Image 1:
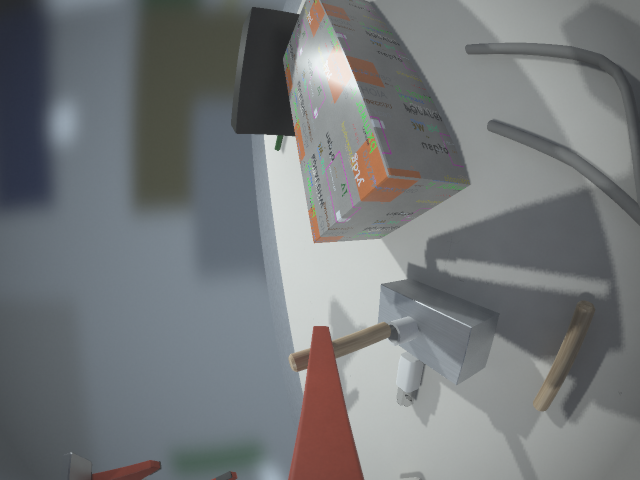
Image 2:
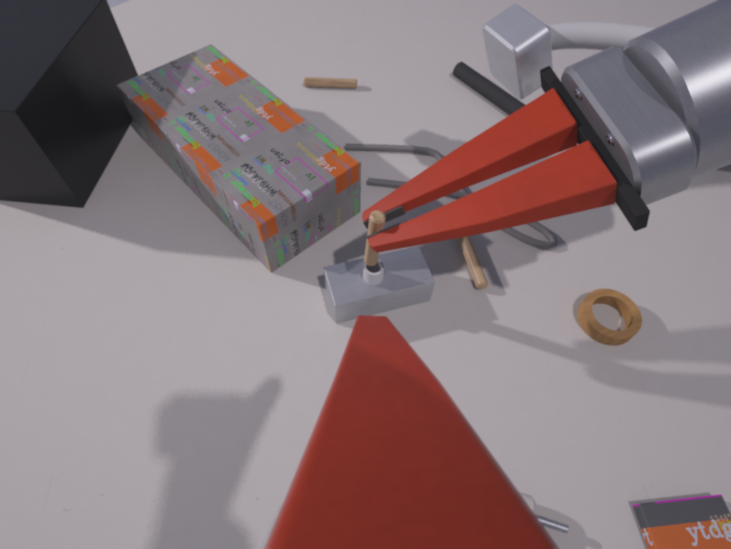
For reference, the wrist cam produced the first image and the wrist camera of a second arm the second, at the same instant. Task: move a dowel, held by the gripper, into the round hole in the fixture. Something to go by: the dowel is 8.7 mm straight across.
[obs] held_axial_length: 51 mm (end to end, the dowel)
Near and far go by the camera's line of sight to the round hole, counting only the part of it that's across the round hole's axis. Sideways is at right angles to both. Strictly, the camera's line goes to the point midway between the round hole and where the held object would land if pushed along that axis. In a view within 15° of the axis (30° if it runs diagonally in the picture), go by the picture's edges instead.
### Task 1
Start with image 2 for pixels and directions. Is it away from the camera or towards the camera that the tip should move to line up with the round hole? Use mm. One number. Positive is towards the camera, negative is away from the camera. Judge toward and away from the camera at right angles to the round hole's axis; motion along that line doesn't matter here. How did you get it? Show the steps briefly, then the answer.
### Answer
Image 2: tip at (370, 261), round hole at (373, 266)
Image 1: tip at (387, 328), round hole at (392, 333)
Let g be the gap along the axis, d the offset away from image 2's camera, and s the offset to the right in image 2
s ≈ -2.2 mm
In image 2 it looks 3.4 mm out along the axis: 0.56 g + 0.83 d + 0.01 s = 3.4
In image 1 it looks 1.7 mm out along the axis: 0.82 g - 0.47 d - 0.33 s = 1.7
Solving: g = 2.6 mm, d = 2.4 mm
Final answer: 2.4
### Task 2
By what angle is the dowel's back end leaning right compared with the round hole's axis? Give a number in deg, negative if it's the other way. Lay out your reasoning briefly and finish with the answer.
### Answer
Tip at (370, 261)
50 mm back along its center line: (377, 217)
If it were straight, that would be at (373, 208)
The difference has a component of 4.8 px right
At about 1.83 px/mm, that's 4.8 / 1.83 = 2.6 mm
Its back end leans asin(2.6 / 50) = 3° that way, so its tip points left
Final answer: 3
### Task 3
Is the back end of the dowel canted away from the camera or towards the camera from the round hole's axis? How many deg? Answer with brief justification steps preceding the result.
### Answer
If it were straight, the dowel would be seen about 35° from end-on
It's seen about 29° from end-on
Its back end leans 35 - 29 = 6° towards the camera, so its tip points away from the camera
Final answer: 6° towards
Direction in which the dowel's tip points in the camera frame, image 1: [0.91, -0.18, 0.38]
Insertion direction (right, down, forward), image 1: [0.92, -0.06, 0.39]
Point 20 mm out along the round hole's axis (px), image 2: (374, 247)
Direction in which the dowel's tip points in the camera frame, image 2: [-0.07, 0.45, 0.89]
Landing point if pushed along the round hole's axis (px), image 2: (370, 263)
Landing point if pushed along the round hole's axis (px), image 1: (391, 327)
